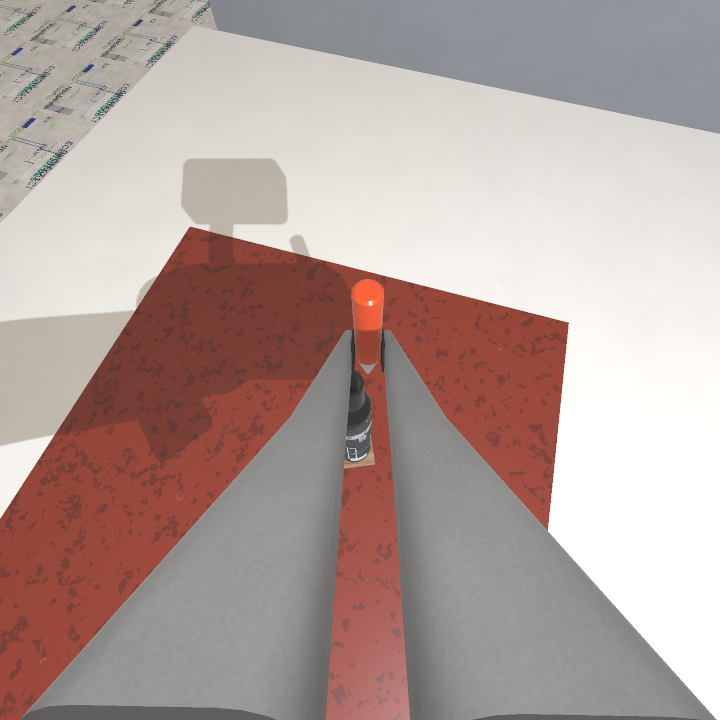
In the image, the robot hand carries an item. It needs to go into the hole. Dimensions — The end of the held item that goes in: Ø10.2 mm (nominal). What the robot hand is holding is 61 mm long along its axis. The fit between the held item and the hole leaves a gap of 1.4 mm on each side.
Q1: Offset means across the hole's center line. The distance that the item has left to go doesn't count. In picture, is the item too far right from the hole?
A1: Yes
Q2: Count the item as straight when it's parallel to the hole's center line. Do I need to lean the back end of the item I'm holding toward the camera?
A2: No.
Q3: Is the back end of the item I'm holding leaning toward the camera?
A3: Yes.
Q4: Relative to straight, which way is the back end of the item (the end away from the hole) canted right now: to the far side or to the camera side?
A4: Camera side
